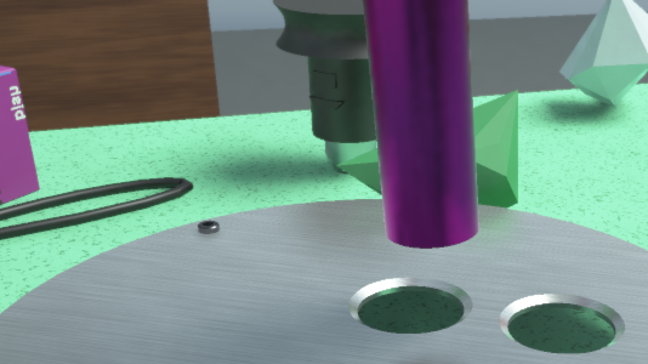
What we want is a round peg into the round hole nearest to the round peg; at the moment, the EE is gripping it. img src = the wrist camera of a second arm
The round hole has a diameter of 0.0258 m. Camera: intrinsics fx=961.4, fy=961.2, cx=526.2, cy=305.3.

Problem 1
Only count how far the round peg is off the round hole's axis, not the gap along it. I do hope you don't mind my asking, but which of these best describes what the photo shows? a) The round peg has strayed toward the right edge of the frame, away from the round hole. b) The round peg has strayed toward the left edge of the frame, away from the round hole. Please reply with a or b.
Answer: a
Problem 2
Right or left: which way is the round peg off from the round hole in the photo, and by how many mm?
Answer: Right, 5.2 mm
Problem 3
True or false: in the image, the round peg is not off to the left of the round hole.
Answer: True
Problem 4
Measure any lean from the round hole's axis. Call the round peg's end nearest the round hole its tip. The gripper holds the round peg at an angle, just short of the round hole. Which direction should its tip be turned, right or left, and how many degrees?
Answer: Left, 4 degrees
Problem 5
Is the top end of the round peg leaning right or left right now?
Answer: Left
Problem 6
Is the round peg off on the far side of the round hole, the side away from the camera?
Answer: No
